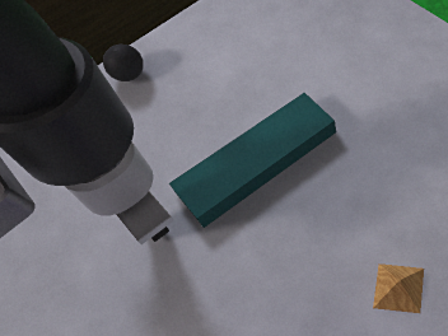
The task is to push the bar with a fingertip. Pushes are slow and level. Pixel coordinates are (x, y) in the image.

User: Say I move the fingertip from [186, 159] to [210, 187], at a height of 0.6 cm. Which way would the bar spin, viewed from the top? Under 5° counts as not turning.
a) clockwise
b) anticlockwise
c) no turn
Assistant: b
